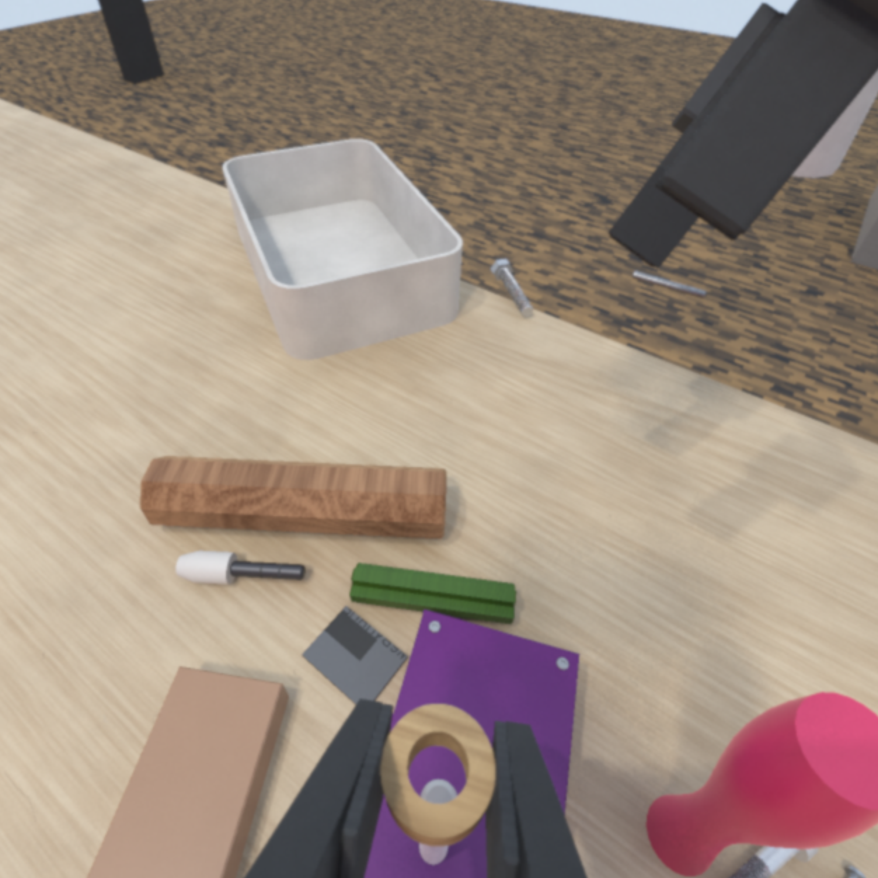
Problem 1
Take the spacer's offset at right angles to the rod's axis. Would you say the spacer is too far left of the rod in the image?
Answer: Yes
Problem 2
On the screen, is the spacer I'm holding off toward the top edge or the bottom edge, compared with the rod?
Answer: top
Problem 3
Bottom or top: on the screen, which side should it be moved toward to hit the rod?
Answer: bottom
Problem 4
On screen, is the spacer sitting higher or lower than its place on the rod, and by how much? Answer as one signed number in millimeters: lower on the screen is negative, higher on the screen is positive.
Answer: +0.7 mm
